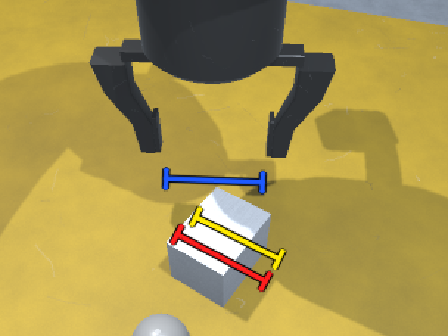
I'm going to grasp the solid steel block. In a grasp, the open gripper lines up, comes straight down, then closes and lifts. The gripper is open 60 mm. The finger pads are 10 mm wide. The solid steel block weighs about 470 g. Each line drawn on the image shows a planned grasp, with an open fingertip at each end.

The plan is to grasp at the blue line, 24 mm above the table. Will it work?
No
